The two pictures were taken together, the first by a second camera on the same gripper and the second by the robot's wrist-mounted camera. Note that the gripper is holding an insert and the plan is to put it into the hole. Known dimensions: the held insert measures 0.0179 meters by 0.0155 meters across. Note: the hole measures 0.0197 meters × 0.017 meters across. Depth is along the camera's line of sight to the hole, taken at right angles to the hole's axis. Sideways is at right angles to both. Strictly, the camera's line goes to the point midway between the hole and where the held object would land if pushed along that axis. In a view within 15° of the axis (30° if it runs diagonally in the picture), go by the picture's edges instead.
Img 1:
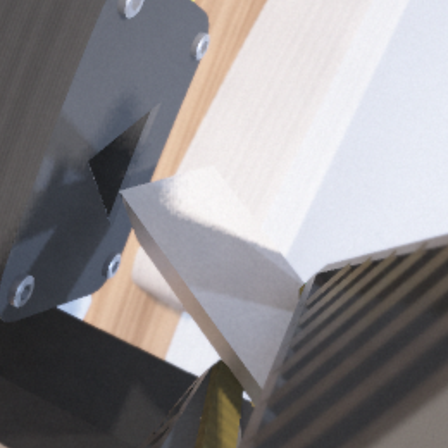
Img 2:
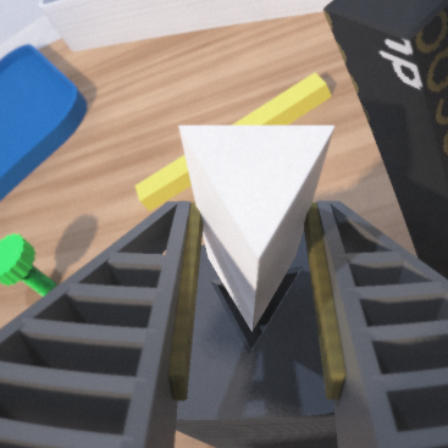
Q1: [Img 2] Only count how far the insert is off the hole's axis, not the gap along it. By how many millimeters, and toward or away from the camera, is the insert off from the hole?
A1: 2.0 mm toward the camera.

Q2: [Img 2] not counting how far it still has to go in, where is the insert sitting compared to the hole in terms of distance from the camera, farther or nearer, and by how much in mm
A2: nearer, 2.0 mm

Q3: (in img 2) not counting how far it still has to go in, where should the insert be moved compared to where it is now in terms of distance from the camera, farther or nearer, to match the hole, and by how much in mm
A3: farther, 2.0 mm

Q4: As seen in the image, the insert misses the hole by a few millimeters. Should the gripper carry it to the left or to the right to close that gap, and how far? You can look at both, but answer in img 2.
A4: To the left, 2.2 mm

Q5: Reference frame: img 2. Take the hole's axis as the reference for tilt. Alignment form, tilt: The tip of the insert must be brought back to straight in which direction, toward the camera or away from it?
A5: The tip must be brought back 27.9° toward the camera.

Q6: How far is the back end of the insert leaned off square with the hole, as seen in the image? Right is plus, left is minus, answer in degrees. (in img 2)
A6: 8.7°

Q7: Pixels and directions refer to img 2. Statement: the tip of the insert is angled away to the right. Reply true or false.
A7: false
